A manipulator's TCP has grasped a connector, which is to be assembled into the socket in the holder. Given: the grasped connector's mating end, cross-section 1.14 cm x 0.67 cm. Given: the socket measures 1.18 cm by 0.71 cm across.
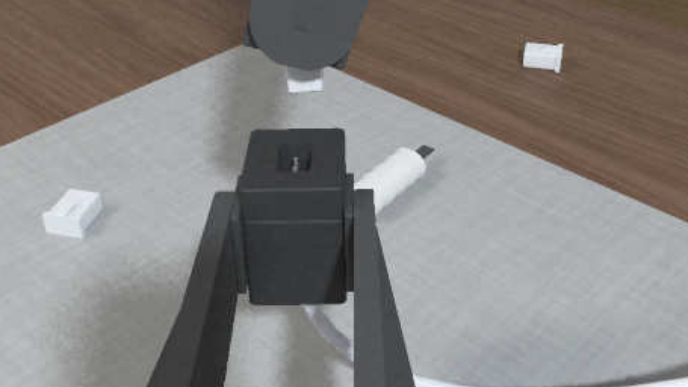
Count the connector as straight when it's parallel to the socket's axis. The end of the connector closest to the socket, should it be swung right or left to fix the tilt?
It should be swung left.

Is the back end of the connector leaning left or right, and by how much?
Left, 3°

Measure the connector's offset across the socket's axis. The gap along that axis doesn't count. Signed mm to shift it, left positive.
3.3 mm

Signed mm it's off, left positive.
-3.3 mm

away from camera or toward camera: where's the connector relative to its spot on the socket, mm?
away from camera, 1.4 mm

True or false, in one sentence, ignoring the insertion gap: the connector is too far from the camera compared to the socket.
True, it is too far from the camera.
